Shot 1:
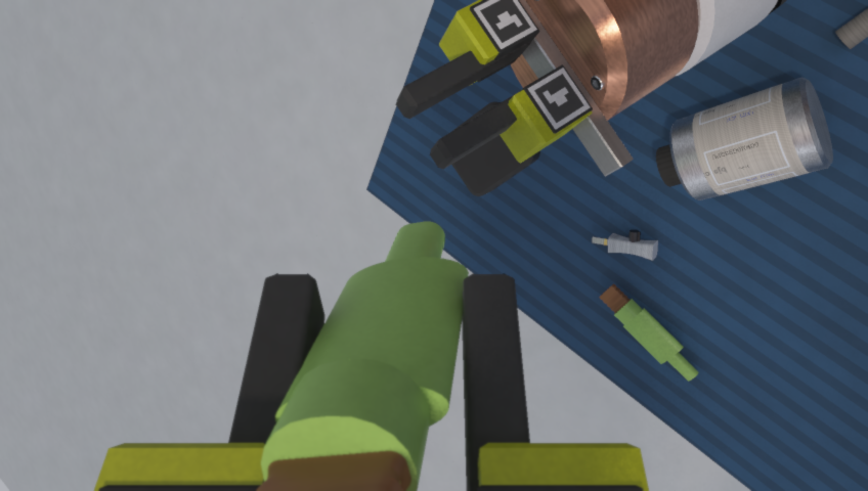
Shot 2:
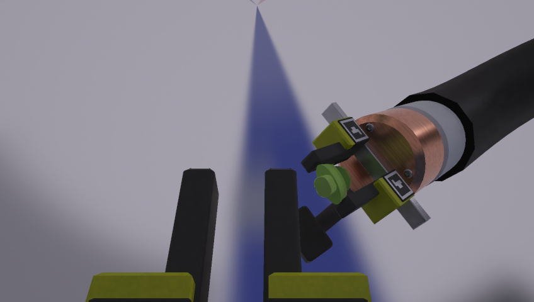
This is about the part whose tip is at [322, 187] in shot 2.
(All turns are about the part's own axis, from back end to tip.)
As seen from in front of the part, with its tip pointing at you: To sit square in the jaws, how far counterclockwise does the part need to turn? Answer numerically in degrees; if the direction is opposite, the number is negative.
11.2
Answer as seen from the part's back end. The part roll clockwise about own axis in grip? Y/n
no
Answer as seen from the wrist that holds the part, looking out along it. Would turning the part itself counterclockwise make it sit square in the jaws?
no
